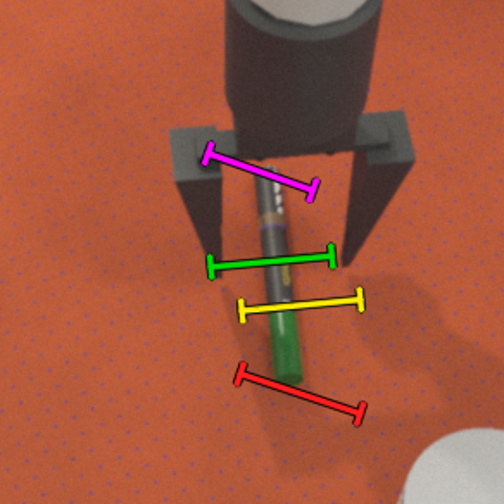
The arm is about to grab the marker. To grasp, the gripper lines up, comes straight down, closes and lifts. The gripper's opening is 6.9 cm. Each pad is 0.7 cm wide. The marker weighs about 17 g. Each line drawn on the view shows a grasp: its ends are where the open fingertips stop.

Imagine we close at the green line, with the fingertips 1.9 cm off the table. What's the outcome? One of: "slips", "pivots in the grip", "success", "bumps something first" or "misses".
misses
